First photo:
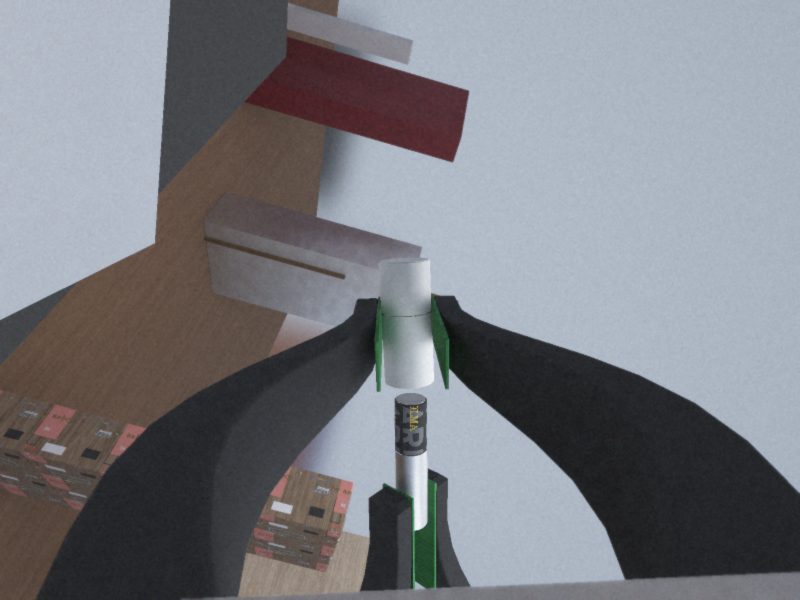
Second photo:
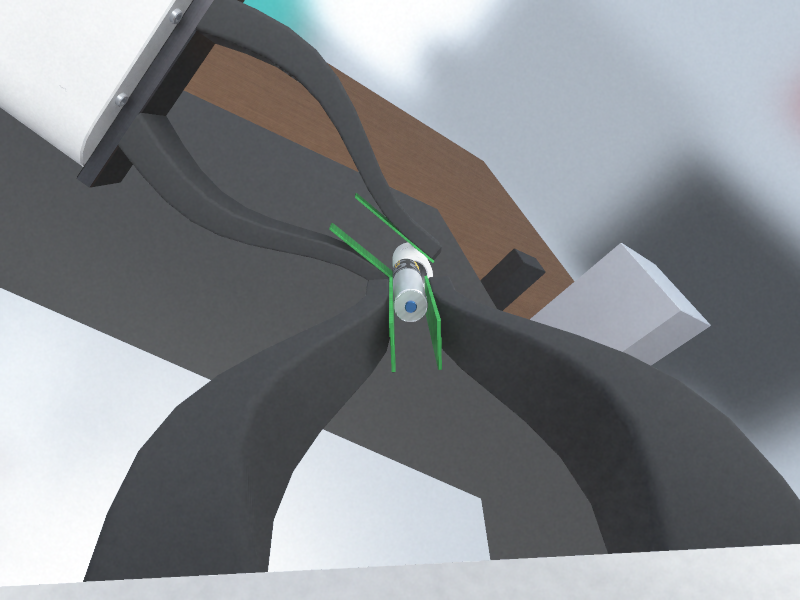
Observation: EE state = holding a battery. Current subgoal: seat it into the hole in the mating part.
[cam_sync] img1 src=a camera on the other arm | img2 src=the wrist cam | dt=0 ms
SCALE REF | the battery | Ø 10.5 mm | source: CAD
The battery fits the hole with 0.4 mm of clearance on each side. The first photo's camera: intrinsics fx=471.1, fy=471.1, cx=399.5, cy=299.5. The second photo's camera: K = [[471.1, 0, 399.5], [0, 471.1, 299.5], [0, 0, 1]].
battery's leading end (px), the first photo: [410, 398]
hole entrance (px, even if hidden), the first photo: [409, 380]
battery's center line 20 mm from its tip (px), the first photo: [411, 455]
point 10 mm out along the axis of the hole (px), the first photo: [410, 409]
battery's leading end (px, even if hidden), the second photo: [406, 271]
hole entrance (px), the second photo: [412, 275]
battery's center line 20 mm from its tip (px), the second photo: [407, 285]
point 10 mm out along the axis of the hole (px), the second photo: [414, 280]
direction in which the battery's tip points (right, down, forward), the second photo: [-0.02, -0.29, 0.96]
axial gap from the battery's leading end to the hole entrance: 5 mm
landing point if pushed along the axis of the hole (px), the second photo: [405, 269]
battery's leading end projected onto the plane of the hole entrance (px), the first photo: [410, 384]
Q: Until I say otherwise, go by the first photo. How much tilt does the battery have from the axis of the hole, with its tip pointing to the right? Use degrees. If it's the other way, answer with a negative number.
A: 2
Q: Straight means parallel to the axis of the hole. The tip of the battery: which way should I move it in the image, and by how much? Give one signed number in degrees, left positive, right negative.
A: 2°
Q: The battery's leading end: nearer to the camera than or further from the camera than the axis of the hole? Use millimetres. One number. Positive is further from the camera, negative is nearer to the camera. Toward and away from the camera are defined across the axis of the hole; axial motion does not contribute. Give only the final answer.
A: -4
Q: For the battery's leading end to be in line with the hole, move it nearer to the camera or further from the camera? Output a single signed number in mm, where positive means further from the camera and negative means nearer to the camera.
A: 4
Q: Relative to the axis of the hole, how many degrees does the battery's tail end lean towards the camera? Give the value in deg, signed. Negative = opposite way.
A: -1
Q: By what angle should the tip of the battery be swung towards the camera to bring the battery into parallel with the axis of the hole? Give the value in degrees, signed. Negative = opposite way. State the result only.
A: -1
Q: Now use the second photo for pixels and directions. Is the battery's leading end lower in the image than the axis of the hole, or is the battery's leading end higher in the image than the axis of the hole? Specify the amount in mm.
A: 3 mm higher
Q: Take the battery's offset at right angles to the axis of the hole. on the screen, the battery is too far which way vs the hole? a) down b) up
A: b
